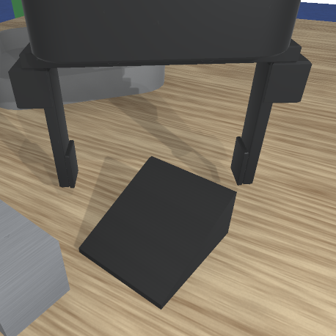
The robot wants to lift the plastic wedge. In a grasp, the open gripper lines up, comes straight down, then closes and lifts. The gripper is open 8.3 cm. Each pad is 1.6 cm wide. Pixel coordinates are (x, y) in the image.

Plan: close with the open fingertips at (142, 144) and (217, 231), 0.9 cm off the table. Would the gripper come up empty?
Yes.
